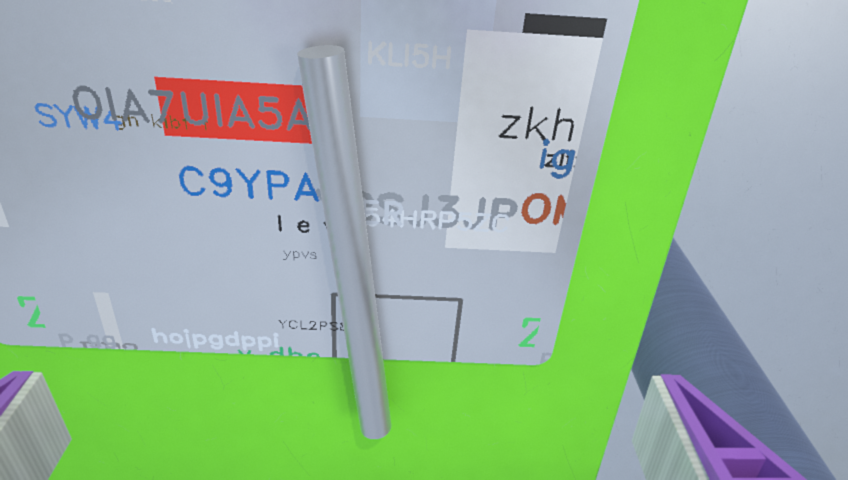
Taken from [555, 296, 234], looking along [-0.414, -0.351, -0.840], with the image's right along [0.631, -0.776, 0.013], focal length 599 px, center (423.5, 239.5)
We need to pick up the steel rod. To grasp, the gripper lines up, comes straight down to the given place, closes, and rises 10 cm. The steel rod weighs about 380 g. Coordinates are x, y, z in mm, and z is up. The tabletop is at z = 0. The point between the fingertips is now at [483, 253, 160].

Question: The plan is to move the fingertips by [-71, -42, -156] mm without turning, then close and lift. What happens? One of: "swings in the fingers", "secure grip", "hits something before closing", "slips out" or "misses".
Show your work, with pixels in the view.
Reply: Open fingertips: [255, 268] and [476, 271]
Their height above the table: 4 mm
Way in: clear.
The fingers overlap it by 13 mm from their tips.
Width at the pads: 18 mm
Once gripped, the pads press on it head-on.
Weight: about 380 g
Center of mass: [353, 276], 1 mm horizontally from the middle of where it's gripped
The pads can hold that.
Answer: secure grip

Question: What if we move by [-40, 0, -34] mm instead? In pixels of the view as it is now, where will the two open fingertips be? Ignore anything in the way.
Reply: [66, 386] and [477, 388]
